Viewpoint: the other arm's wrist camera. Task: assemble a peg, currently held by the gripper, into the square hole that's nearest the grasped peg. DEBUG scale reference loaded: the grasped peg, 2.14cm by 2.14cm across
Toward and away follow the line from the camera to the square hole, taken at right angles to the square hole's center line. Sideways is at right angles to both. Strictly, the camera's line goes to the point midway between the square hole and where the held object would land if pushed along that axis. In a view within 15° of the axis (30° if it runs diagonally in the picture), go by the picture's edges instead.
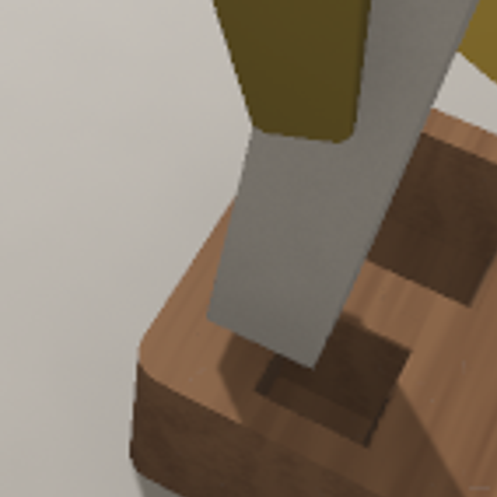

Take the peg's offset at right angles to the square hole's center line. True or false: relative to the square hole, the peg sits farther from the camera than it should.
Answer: True
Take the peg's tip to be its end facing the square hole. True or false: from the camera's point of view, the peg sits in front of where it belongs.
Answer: False
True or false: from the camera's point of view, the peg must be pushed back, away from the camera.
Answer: False
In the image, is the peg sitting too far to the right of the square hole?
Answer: No
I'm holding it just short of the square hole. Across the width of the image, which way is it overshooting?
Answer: To the left.
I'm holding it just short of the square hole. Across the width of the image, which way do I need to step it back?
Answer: To the right.
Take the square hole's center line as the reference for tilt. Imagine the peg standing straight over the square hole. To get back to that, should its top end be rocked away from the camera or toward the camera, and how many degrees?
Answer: Toward the camera, 4 degrees.
